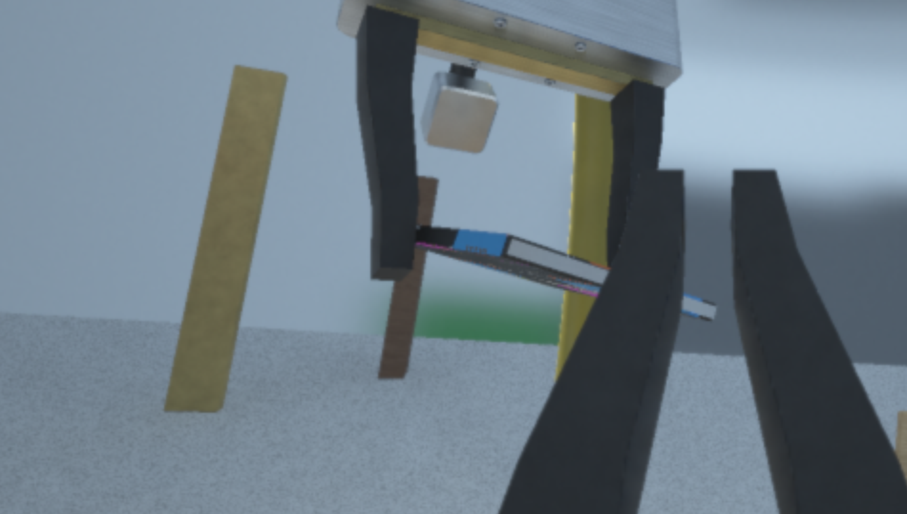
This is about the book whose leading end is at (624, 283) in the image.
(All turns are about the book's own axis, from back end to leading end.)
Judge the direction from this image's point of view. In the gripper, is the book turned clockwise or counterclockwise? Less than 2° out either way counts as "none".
Clockwise
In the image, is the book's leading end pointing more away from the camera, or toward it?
Toward
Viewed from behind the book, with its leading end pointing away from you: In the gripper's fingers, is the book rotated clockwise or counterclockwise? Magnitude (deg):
Counterclockwise, 11.9°
